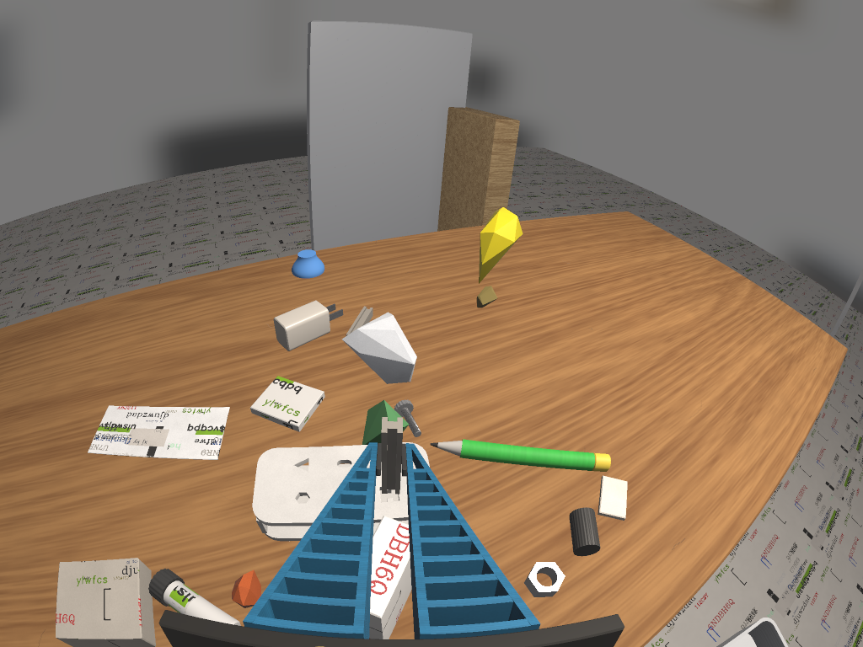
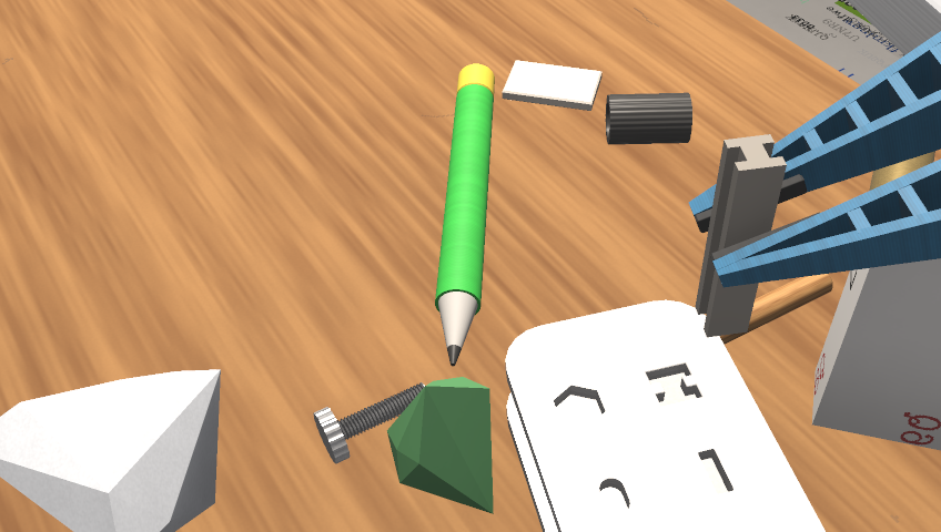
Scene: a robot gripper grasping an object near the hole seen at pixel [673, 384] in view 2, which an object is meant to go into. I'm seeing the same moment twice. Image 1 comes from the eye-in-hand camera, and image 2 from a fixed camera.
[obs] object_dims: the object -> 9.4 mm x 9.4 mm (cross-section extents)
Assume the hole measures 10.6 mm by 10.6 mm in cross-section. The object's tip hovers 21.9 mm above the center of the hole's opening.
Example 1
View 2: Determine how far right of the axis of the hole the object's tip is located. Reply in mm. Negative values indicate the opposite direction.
7.7
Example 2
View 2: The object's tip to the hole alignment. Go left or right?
Left
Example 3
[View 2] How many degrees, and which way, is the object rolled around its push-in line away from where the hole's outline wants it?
6° clockwise.
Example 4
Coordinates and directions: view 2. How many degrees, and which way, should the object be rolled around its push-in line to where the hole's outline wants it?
6° counterclockwise.
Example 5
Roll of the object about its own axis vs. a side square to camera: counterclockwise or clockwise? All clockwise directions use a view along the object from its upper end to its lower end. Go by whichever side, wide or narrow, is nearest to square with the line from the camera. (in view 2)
Counterclockwise
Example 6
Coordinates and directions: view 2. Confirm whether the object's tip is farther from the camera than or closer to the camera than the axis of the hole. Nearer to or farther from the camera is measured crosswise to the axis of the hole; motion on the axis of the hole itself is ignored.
Farther
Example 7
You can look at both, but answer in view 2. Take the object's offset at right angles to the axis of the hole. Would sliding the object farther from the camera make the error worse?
Yes
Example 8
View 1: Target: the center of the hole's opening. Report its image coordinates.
(389,493)
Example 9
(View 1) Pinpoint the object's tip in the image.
(390,486)
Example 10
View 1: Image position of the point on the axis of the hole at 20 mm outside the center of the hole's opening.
(389,474)
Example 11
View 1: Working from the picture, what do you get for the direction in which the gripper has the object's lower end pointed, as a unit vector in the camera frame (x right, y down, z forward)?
[-0.08, 0.82, 0.56]
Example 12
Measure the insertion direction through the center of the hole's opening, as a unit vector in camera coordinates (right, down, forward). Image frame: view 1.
[-0.07, 0.82, 0.57]
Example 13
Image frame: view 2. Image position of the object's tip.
(720,319)
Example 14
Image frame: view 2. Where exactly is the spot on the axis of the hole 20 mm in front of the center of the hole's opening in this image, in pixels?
(683,332)
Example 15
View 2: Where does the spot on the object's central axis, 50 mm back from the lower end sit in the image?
(754,152)
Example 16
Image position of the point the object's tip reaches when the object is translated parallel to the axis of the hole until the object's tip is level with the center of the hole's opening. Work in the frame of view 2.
(708,376)
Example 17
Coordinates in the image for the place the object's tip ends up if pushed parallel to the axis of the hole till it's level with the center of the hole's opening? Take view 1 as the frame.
(390,506)
